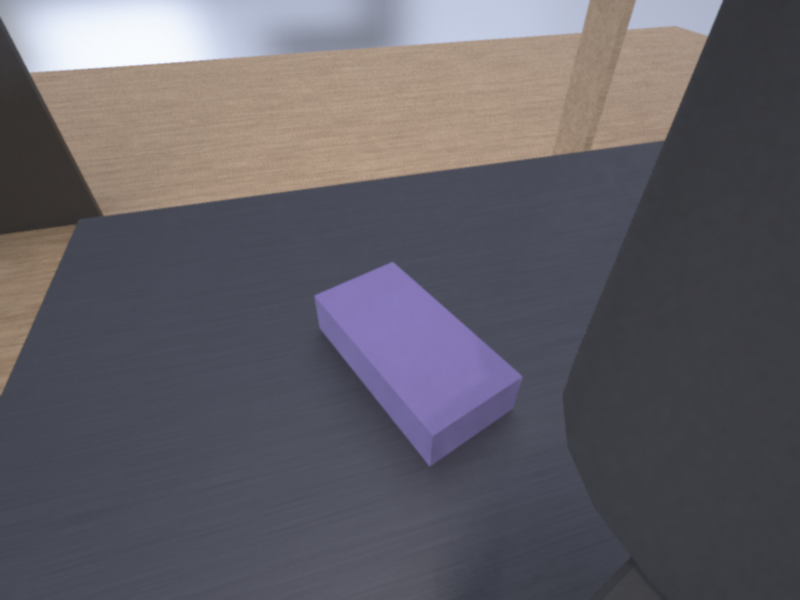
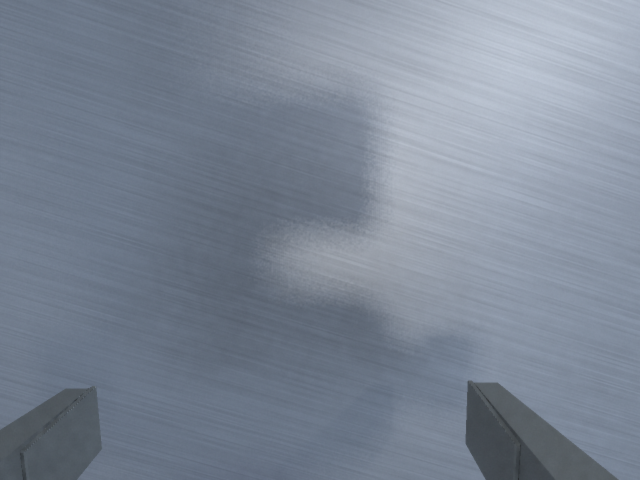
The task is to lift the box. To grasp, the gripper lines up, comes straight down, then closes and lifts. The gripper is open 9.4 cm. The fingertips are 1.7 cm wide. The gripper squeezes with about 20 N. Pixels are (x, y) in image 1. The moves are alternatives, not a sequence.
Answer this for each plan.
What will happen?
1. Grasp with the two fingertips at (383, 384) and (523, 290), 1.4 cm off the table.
A finger hits the box on the way in.
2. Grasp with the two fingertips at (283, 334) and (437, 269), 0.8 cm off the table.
It's held firmly, and lifts cleanly.
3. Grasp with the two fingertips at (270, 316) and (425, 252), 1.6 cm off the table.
It's held firmly, and lifts cleanly.
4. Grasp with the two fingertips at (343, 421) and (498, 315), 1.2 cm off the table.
It's held firmly, and lifts cleanly.
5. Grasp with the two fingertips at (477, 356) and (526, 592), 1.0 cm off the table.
A finger hits the box on the way in.
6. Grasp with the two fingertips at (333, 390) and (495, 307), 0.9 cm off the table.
It's held firmly, and lifts cleanly.
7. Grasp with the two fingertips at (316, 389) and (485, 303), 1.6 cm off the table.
It's held firmly, and lifts cleanly.
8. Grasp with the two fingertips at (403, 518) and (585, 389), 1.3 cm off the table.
The fingers miss it, and close on air.
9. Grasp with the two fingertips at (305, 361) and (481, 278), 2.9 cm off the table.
The fingers miss it, and close on air.
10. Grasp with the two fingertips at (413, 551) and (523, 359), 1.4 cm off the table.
It slips out as the fingers close.
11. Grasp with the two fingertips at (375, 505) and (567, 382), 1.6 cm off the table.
It slips out as the fingers close.
